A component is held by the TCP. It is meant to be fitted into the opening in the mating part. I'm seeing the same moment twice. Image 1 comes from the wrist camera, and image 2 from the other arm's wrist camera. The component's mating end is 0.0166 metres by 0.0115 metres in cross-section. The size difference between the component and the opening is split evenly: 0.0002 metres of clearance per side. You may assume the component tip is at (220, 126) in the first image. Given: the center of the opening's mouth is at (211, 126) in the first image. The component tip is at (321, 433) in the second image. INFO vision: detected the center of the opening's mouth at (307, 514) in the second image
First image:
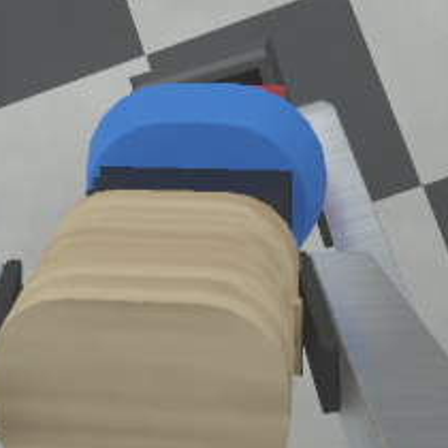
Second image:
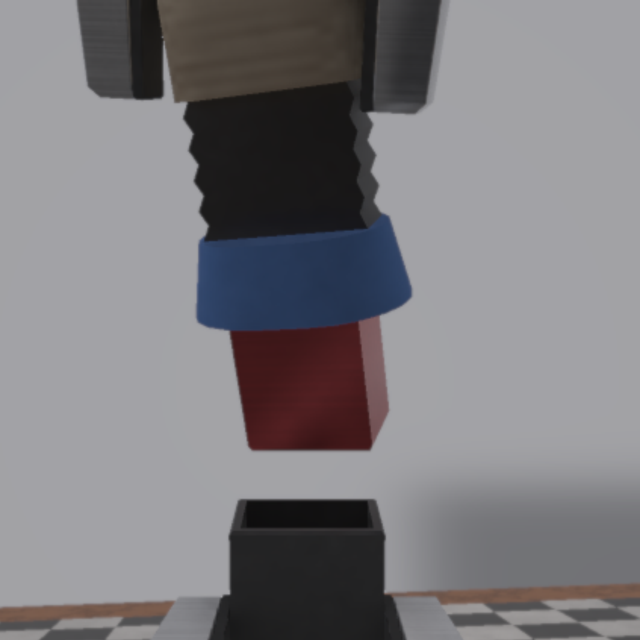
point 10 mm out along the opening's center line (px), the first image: (208, 135)
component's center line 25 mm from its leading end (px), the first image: (198, 198)
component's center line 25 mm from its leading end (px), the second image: (296, 249)
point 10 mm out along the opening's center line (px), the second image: (307, 441)
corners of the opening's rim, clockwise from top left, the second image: (246, 500), (367, 500), (373, 528), (240, 528)
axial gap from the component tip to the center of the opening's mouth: 10.9 mm
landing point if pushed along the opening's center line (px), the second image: (320, 512)
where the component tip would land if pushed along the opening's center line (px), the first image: (222, 117)
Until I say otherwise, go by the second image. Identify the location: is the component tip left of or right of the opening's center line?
right
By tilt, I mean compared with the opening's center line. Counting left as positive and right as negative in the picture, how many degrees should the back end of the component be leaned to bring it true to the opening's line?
-7°
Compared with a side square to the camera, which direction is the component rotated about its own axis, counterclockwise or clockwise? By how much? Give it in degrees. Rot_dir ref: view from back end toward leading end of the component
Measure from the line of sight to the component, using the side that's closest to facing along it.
18 degrees clockwise
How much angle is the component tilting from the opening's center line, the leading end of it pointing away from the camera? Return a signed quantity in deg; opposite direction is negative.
10
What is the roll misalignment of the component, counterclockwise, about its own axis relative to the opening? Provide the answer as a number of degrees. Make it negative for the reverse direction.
-16
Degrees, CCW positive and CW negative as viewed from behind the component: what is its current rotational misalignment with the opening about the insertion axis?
-16°
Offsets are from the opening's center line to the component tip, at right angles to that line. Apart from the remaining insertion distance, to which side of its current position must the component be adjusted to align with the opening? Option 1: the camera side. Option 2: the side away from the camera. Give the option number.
1
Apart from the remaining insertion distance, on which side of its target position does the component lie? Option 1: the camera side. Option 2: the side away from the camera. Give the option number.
2
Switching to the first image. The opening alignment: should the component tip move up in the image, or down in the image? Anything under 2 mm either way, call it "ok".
ok
